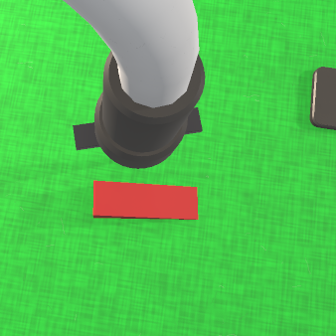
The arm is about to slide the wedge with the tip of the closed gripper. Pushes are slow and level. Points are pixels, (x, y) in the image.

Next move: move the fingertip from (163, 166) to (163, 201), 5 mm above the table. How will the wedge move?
It slides, and turns clockwise by about 20° (seen from above).
